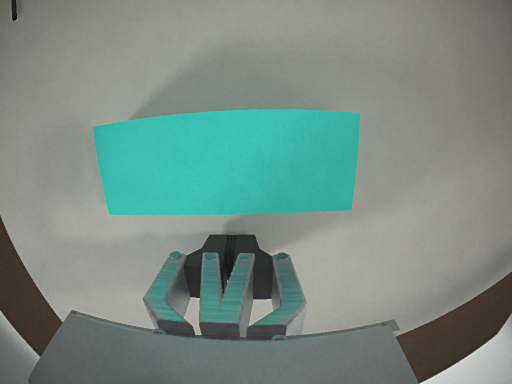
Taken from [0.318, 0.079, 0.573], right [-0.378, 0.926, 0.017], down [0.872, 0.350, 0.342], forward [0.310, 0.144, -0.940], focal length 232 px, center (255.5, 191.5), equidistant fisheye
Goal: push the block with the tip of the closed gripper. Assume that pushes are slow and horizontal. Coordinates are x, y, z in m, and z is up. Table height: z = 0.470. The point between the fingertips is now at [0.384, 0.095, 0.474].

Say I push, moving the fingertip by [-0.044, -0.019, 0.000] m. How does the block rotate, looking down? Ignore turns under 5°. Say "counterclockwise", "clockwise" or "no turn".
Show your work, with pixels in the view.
The push goes from [232, 250] to [226, 157].
In the view, it goes mostly up.
The center of mass is at [223, 157]. Projected to the push's height, it's at [226, 153].
The push's line passes through the center of mass.
Pushing up, through the center of mass, slides it with almost no turn.
Answer: no turn

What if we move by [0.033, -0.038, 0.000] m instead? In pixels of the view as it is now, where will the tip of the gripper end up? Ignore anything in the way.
[153, 269]
